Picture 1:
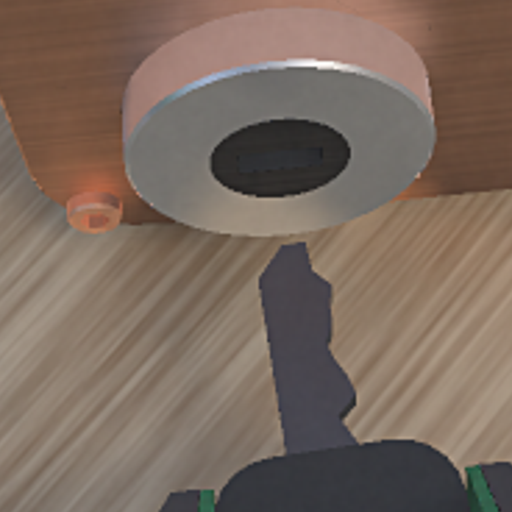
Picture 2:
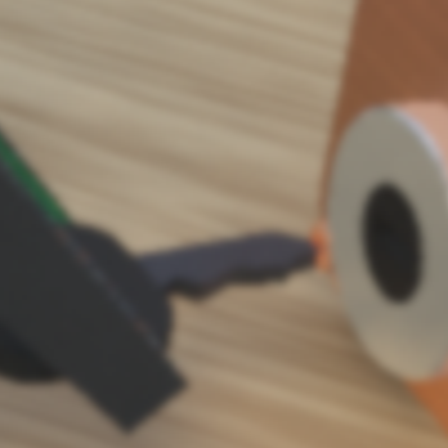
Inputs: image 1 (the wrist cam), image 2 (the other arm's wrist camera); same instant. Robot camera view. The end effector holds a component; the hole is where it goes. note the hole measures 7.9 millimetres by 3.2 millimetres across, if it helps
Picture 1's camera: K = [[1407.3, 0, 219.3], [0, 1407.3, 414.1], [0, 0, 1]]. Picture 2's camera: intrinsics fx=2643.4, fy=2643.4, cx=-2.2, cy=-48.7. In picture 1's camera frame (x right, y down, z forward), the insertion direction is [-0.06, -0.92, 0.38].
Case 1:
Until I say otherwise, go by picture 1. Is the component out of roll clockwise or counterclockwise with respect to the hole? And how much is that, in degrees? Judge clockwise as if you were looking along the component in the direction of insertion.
0°

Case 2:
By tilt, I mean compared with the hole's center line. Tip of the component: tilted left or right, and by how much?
Left by 4°
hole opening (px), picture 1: [279, 159]
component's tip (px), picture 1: [293, 250]
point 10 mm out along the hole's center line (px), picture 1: [288, 253]
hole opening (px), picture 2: [392, 243]
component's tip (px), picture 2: [312, 253]
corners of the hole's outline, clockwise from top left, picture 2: [377, 210], [412, 251], [407, 276], [372, 235]
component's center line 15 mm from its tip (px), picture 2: [188, 276]
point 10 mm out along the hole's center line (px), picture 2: [309, 254]
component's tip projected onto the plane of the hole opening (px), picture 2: [394, 243]
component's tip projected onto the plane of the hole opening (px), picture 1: [284, 157]

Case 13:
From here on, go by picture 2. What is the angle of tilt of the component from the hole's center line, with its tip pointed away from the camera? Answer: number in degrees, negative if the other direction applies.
3
